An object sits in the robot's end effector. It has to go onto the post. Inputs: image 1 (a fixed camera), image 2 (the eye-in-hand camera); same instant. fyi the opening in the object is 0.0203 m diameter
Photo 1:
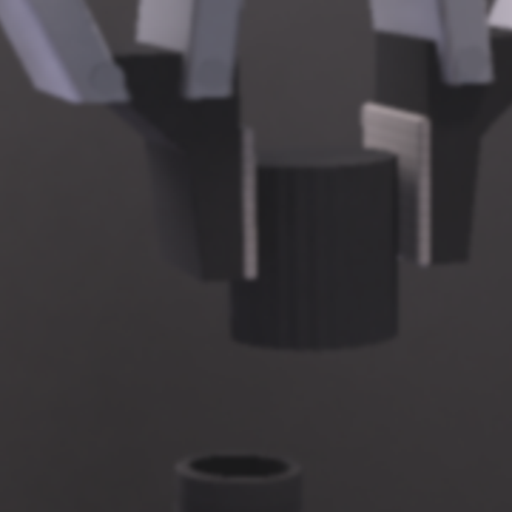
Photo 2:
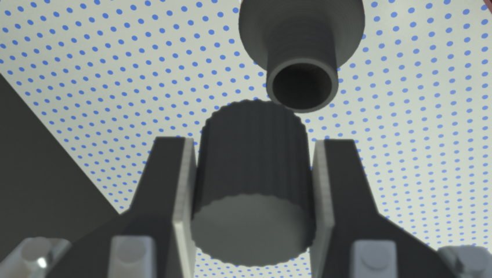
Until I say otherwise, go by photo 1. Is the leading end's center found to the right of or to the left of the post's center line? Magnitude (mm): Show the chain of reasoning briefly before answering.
Leading end at (314, 334), post at (240, 466)
Gap along the axis ≈ 19.6 mm
Pushed straight on, it lands at (309, 461)
Its miss has a component of 69.5 px right
Scale that way ≈ 6.6 px/mm
Offset = 69.5 / 6.6 = 10.5 mm
So: 10.5 mm right
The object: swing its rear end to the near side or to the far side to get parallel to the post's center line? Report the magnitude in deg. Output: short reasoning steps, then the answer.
If it were straight, the object would be seen about 80° from end-on
It's seen about 79° from end-on
Its rear end leans 80 - 79 = 1° to the near side, so its leading end points to the far side
So: 1 degree to the far side
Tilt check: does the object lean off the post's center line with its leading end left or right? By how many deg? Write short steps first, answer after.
Leading end at (314, 334)
20 mm back along its center line: (312, 200)
If it were straight, that would be at (318, 200)
The difference has a component of 6.4 px left
At about 6.77 px/mm, that's 6.4 / 6.77 = 0.9 mm
Its rear end leans asin(0.9 / 20) = 3° that way, so its leading end points right
So: 3 degrees right
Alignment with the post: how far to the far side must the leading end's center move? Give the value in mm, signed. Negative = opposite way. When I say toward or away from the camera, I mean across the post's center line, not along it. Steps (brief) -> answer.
Photo 1: leading end at (314, 334), post at (240, 466)
Photo 2: leading end at (254, 139), post at (301, 87)
Let g be the gap along the axis, d the offset away from photo 1's camera, and s the offset to the right in photo 1
s ≈ 10.5 mm
In photo 1 it looks 20.0 mm out along the axis: 0.97 g + 0.23 d = 20.0
In photo 2 it looks 12.1 mm out along the axis: 0.62 g + 0.72 d - 0.31 s = 12.1
Solving: g = 19.6 mm, d = 4.5 mm
So: -4.5
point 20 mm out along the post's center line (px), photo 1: (243, 334)
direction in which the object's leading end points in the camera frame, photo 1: [0.03, 0.96, 0.29]
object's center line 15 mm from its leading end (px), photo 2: (253, 188)
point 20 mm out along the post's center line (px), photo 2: (302, 140)
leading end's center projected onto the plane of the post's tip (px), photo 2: (258, 88)
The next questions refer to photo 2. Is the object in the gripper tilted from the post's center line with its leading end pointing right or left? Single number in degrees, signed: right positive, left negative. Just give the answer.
-3
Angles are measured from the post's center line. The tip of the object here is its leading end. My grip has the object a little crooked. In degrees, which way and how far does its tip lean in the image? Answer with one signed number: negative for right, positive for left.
3°
